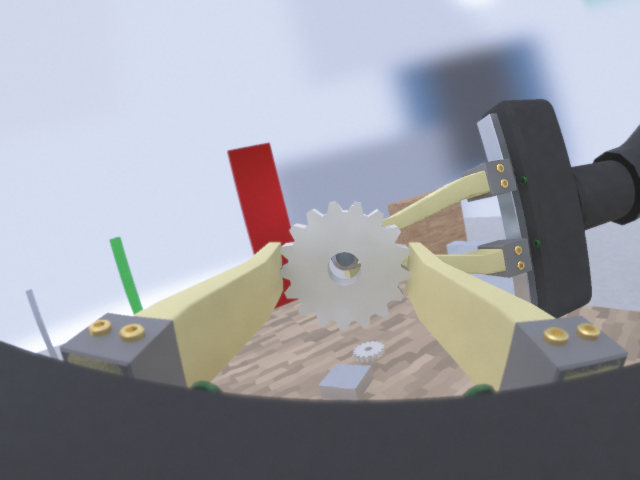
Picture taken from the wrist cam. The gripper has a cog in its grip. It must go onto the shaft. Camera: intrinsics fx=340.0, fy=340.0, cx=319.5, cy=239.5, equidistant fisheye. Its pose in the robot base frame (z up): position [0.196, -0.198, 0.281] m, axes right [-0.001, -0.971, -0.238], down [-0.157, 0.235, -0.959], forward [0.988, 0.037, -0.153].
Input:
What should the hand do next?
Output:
Swing the cog's tail end 8 degrees toward the top of the picture, pivoting on its leading end. Shift the cog 2.5 mm toward the top of the picture. Then slide it straight on.

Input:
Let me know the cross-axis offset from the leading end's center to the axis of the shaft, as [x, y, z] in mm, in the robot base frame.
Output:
[0.4, -0.7, 2.4]

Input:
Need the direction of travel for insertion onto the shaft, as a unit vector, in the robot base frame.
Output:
[0.98, -0.03, -0.17]

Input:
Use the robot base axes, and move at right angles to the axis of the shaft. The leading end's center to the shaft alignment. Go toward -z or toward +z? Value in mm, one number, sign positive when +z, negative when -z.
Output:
2.4

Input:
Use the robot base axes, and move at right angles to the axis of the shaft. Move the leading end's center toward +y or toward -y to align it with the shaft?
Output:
-y

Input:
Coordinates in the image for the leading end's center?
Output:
(345, 263)

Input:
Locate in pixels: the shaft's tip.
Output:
(345, 257)

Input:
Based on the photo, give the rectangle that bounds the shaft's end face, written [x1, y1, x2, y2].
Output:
[336, 247, 354, 266]

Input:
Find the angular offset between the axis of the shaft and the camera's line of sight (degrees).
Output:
3 degrees

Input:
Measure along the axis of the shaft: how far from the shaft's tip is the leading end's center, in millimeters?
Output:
Can't tell exactly when looking along the axis: about 2 to 18 mm. A side view would help.

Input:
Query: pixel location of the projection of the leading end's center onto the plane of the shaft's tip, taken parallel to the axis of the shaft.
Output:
(345, 262)

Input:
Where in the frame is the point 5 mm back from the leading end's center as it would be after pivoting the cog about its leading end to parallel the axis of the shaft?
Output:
(345, 264)
